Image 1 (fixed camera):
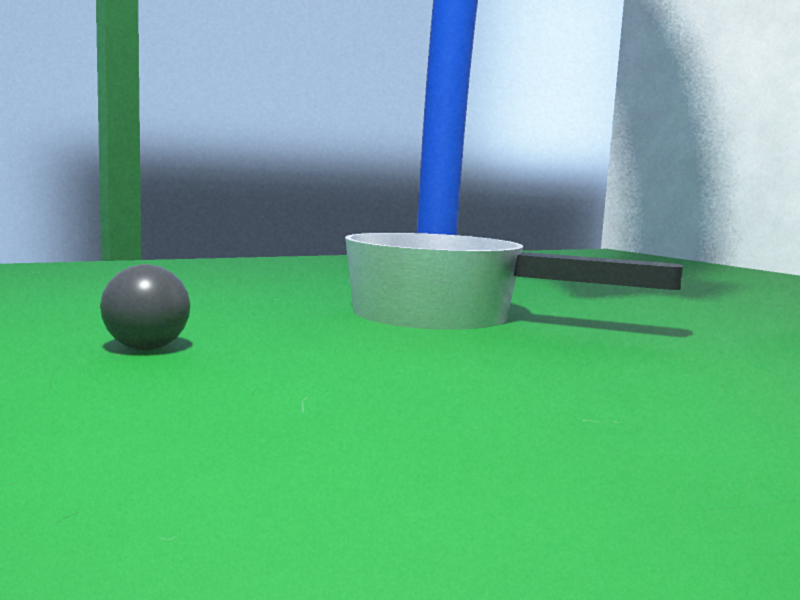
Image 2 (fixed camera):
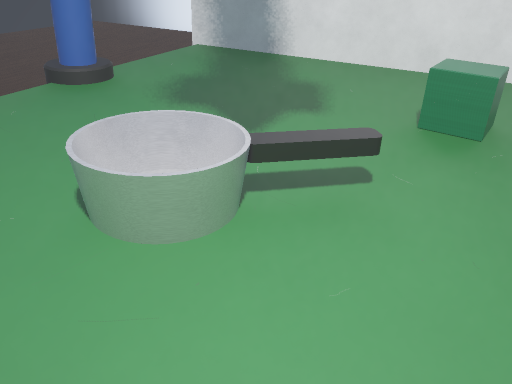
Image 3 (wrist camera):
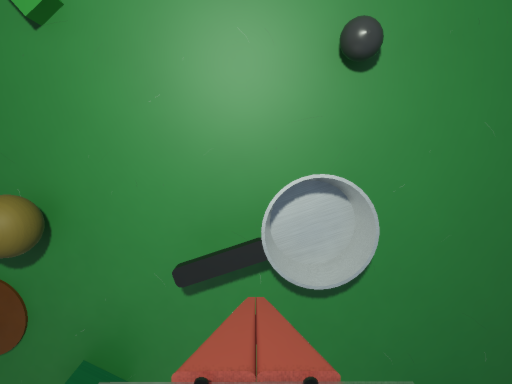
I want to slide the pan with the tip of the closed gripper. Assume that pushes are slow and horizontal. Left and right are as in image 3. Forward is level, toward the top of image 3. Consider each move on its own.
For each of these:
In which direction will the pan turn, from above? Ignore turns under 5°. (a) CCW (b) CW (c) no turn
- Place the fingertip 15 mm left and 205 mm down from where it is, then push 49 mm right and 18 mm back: a
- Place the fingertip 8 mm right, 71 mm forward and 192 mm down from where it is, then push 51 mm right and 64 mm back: b
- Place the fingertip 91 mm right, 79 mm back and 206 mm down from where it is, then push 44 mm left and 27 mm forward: b
